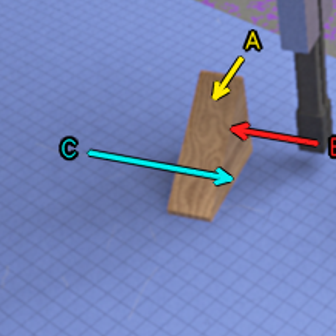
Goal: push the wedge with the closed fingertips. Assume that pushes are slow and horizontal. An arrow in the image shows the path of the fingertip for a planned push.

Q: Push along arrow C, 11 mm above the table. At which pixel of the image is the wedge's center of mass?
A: (214, 145)

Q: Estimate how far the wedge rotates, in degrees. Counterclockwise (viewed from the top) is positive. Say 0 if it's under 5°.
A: 57
